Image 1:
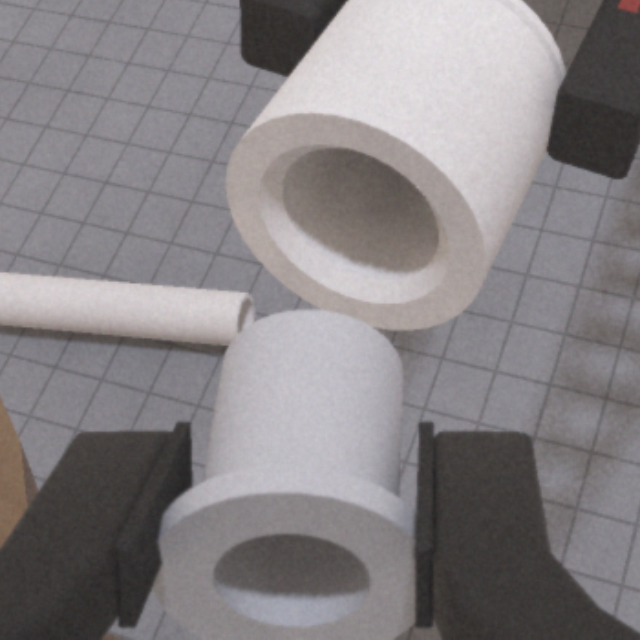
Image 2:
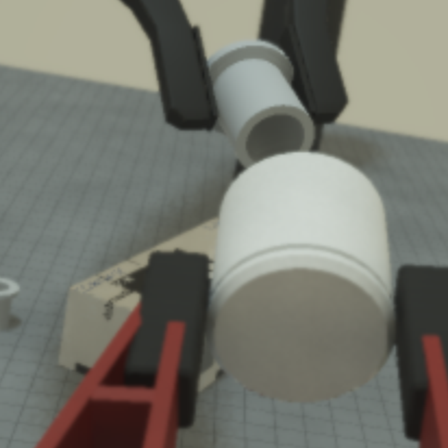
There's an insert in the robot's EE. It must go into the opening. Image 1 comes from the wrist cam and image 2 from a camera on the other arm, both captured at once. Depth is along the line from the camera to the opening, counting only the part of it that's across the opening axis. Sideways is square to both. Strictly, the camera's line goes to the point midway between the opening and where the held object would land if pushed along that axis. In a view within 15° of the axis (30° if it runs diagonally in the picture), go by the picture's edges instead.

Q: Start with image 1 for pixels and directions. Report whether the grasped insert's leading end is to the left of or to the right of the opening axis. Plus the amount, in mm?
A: Right, 3.3 mm

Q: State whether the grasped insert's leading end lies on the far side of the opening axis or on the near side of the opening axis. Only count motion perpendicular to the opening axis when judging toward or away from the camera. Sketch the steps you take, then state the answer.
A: Image 1: leading end at (313, 373), opening at (352, 227)
Image 2: leading end at (275, 140), opening at (302, 223)
Let g be the gap along the axis, d the offset away from image 1's camera, and s the offset to the right in image 1
s ≈ 3.3 mm
In image 1 it looks 10.8 mm out along the axis: 0.76 g + 0.65 d - 0.01 s = 10.8
In image 2 it looks 13.4 mm out along the axis: 0.57 g - 0.79 d - 0.22 s = 13.4
Solving: g = 18.3 mm, d = -4.7 mm
Answer: Near side

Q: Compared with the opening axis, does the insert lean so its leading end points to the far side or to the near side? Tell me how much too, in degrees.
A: Far side, 10°

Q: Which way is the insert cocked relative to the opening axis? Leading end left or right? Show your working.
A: Leading end at (313, 373)
10 mm back along its center line: (301, 484)
If it were straight, that would be at (252, 479)
The difference has a component of 45.1 px right
At about 14.51 px/mm, that's 45.1 / 14.51 = 3.1 mm
Its back end leans asin(3.1 / 10) = 18° that way, so its leading end points left
Answer: Left
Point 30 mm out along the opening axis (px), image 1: (182, 502)
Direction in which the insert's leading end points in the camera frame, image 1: [0.00, -0.59, 0.81]
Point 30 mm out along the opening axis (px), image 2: (303, 125)
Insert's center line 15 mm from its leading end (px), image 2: (247, 93)
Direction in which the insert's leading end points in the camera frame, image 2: [0.32, 0.54, -0.77]
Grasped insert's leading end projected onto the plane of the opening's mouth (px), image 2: (272, 202)
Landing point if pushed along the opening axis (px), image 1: (404, 215)

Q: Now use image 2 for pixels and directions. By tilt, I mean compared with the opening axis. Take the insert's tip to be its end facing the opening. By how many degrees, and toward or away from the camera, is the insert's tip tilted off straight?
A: 4 degrees, away from the camera.

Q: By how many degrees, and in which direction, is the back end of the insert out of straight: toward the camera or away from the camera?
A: 4°, toward the camera

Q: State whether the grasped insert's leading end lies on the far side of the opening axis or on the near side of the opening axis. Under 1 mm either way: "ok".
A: Near side

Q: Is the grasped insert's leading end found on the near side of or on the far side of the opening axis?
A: Near side
